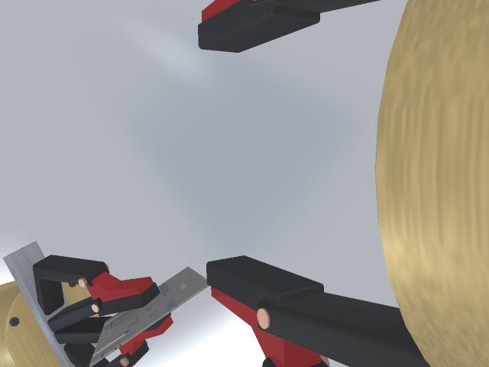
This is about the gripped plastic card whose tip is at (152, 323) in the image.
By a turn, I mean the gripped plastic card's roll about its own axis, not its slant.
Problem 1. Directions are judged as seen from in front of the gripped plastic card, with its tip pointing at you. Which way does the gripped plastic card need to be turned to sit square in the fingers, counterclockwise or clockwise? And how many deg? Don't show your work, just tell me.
5.6° clockwise
